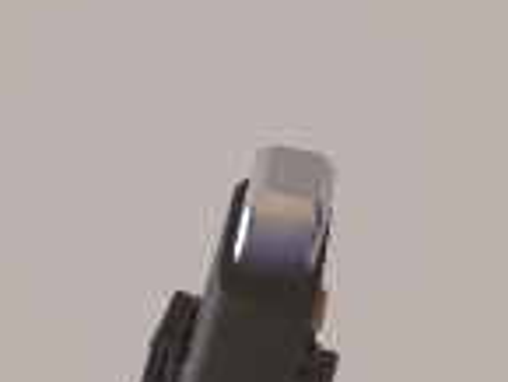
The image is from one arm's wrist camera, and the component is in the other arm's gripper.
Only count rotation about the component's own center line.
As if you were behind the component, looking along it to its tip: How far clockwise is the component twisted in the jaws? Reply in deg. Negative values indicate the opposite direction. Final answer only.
+12
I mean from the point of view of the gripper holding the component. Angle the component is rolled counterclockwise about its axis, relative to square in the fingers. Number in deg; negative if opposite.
-12
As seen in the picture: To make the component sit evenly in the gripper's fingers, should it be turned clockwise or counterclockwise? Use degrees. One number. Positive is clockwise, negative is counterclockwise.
+12
